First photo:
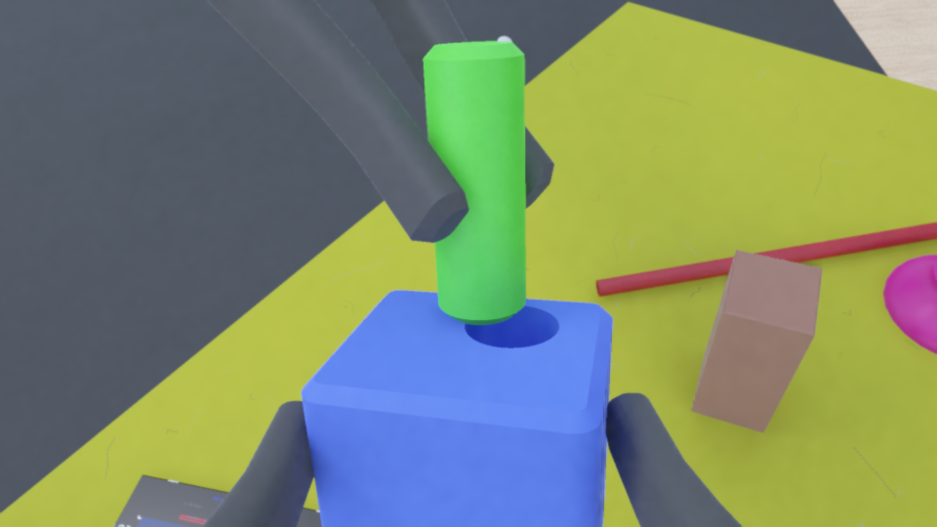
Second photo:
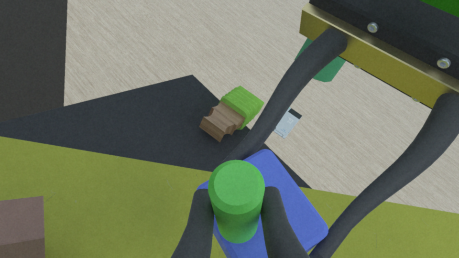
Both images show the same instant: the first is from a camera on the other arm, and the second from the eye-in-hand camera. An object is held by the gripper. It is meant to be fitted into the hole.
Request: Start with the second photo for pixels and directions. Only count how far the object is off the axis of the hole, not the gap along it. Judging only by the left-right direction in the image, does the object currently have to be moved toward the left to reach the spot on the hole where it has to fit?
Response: No
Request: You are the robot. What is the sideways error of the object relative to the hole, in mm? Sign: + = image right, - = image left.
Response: -0.8 mm
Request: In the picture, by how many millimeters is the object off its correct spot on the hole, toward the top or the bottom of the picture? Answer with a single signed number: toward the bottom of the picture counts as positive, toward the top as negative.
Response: +7.1 mm
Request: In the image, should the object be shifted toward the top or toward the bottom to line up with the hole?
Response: Toward the top
